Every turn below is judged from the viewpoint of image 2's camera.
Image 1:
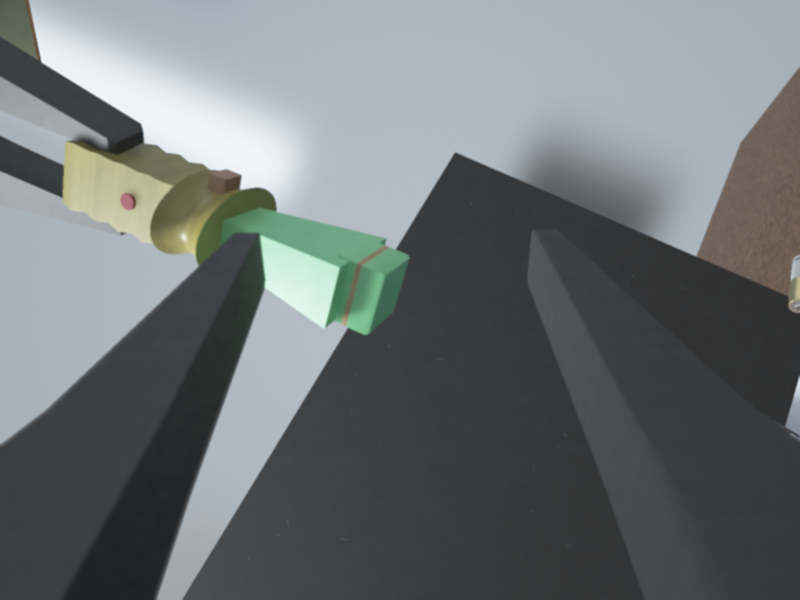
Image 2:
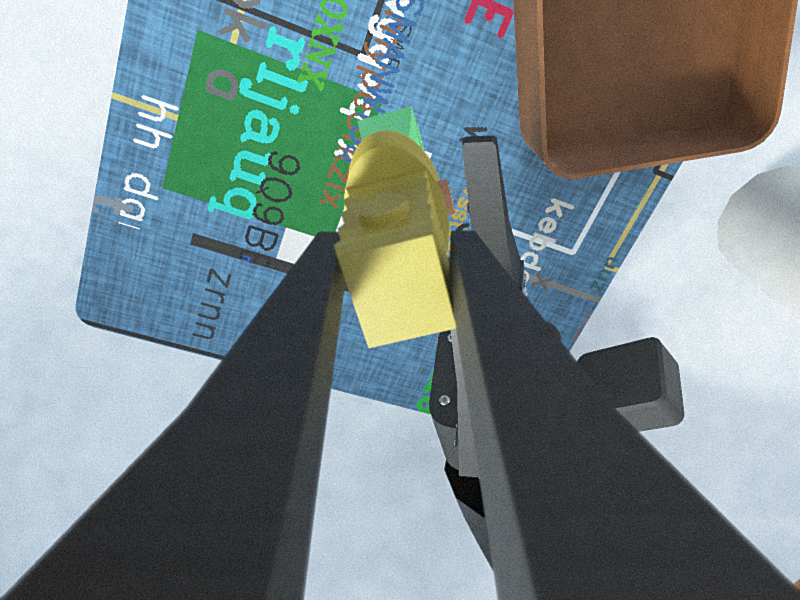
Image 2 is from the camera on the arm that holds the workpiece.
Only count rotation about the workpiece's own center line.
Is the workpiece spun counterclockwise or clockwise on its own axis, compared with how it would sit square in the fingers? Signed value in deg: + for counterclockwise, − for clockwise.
14
